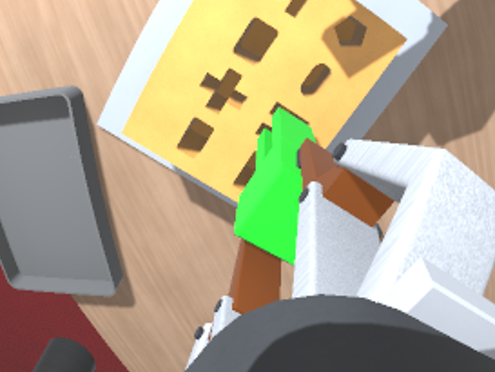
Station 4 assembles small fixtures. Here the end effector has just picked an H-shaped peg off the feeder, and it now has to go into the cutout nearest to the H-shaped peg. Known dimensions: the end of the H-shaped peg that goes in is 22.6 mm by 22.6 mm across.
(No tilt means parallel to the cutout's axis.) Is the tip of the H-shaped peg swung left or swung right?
It's swung left.
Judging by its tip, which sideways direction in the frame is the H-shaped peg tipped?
Left
